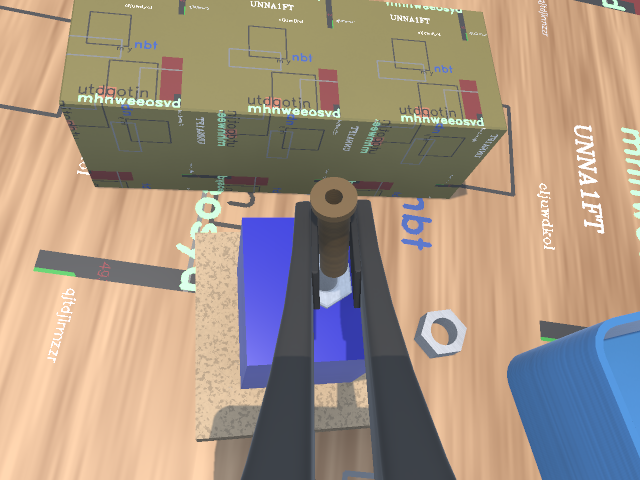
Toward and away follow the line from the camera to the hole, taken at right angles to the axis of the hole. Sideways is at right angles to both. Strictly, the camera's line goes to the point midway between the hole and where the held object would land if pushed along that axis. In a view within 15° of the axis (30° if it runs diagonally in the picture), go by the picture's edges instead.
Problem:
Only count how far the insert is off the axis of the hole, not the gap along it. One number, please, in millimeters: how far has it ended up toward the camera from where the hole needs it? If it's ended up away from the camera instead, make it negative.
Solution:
+1 mm
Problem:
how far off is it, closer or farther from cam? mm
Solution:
closer, 1 mm
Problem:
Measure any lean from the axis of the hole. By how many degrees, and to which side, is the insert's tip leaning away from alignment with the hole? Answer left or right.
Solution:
12 degrees, right
